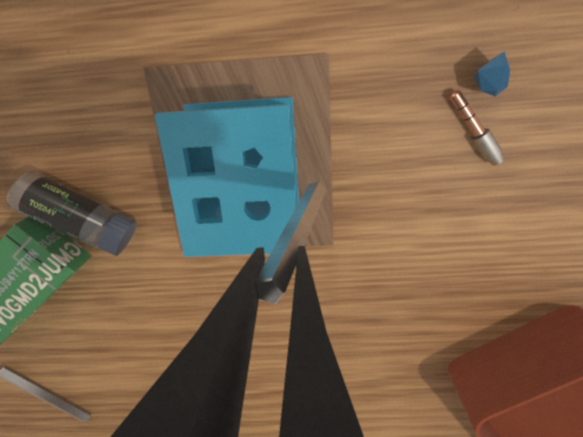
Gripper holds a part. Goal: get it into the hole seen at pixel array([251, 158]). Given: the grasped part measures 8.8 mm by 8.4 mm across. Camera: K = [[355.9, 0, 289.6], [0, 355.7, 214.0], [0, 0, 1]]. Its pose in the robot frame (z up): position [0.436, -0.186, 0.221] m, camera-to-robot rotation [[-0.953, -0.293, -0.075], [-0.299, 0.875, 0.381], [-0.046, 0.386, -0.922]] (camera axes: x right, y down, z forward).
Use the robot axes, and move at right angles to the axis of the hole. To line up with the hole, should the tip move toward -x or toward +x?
+x
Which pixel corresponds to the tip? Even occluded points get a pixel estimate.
[317, 189]
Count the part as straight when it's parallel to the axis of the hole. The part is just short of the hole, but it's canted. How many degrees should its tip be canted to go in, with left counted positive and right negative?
+10°
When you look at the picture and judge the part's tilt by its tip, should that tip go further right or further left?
The tip should go further left.
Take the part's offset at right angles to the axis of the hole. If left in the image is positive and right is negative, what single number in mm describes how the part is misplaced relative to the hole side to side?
-34 mm
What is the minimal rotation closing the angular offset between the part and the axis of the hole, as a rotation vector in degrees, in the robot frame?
[4, -10, 0]
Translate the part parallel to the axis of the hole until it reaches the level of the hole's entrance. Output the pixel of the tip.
[316, 186]
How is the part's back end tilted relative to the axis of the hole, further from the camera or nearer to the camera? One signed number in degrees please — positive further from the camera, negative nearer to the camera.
4
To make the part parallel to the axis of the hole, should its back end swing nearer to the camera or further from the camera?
nearer
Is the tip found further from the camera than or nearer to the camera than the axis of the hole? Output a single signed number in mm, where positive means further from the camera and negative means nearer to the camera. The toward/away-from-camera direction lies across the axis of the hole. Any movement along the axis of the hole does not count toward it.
6
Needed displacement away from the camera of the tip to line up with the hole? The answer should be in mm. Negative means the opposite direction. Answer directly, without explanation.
-6
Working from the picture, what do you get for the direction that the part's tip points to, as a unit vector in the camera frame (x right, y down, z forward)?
[0.23, -0.40, 0.89]
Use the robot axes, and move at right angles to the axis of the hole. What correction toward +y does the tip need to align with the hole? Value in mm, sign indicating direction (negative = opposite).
-3
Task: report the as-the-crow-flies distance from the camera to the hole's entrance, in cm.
17.5 cm
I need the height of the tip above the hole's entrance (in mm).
5
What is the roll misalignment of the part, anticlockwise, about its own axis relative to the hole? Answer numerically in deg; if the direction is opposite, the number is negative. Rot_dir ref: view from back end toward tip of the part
0
